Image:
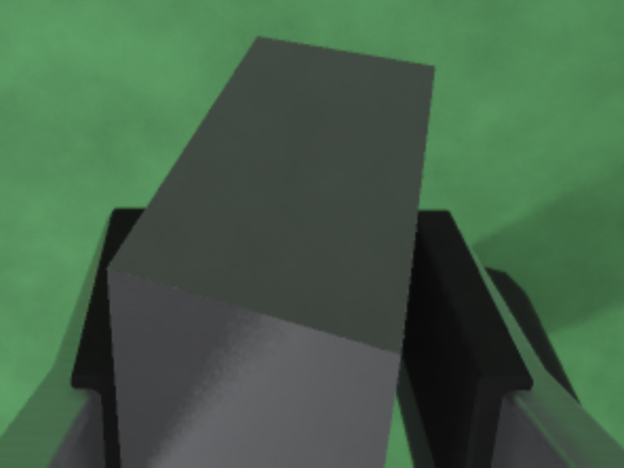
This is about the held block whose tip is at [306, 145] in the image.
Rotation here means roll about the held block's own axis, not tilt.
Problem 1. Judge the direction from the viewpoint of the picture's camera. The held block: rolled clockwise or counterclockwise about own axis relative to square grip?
Clockwise
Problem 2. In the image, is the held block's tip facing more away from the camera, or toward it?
Toward
